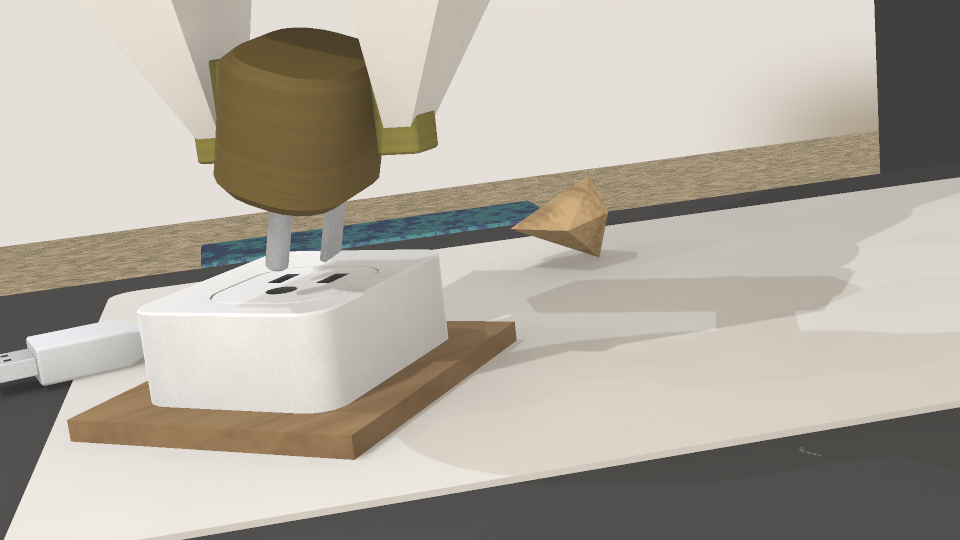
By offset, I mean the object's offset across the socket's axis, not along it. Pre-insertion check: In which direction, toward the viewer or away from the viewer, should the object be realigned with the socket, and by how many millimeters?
Away from the viewer, 10 mm
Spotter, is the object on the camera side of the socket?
Yes
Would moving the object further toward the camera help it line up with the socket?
No
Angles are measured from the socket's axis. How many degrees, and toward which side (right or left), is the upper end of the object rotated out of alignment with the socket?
11° to the right
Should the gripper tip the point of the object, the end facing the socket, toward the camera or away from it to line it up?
Toward the camera
